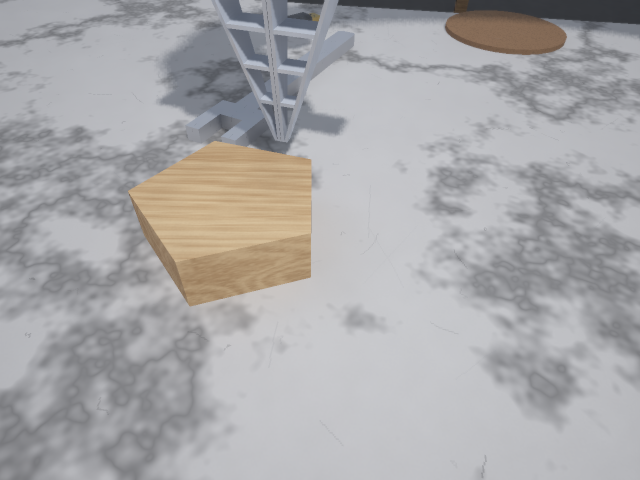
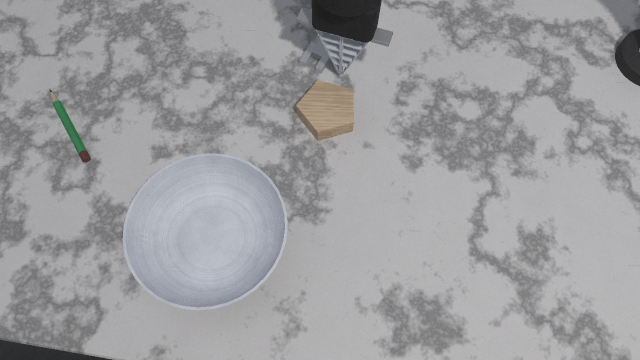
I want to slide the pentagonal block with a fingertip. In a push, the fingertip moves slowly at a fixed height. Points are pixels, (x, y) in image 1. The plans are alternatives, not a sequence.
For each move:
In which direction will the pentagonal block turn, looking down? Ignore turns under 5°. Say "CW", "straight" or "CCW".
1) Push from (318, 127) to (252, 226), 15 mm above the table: CW
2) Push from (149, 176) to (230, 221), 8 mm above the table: straight
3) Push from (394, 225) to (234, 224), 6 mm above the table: straight
